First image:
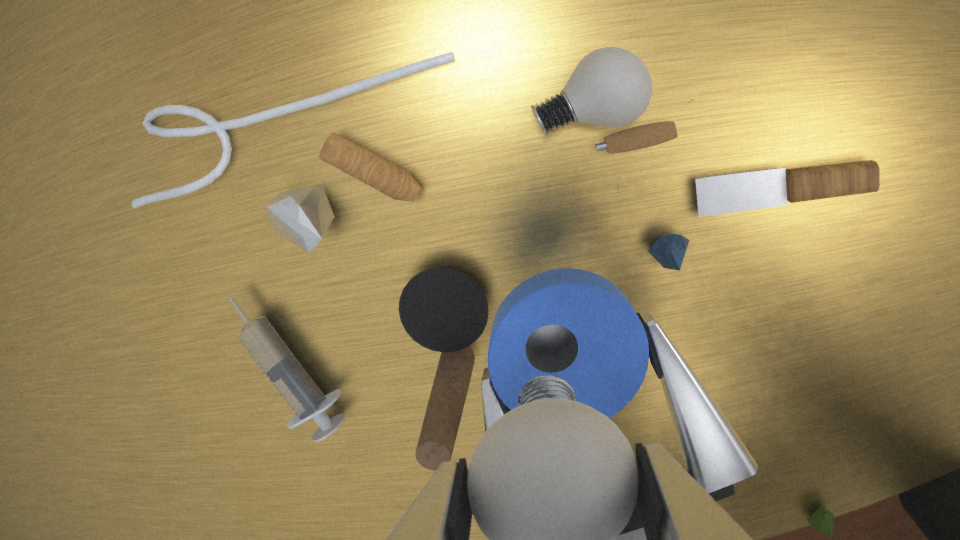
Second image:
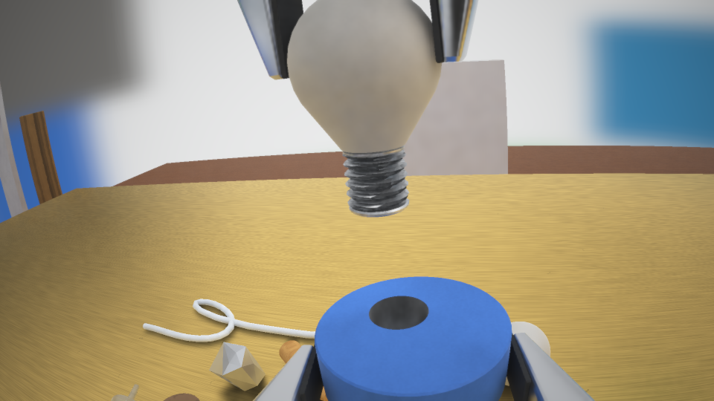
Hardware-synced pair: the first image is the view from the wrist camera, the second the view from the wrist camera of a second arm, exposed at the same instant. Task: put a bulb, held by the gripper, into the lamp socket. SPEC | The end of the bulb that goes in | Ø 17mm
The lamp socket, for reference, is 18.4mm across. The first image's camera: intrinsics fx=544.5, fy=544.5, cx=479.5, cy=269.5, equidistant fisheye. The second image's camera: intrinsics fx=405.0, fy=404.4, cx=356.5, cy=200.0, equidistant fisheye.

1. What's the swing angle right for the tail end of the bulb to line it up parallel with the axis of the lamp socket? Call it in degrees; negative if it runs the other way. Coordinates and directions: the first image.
0
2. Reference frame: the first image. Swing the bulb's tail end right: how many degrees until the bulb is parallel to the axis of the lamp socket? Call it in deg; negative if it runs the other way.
0
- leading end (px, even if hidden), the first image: [546, 399]
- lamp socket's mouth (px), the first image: [551, 349]
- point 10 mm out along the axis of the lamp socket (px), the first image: [553, 361]
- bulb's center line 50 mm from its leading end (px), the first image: [554, 512]
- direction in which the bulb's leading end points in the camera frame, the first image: [0.07, -0.27, 0.96]
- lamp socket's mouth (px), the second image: [398, 311]
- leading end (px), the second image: [379, 206]
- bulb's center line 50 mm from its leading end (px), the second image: [360, 19]
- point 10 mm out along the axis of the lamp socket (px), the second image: [396, 284]
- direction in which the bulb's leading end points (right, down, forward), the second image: [0.11, 0.94, 0.31]
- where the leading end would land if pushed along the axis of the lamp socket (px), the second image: [388, 311]
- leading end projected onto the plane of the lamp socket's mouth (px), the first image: [542, 350]
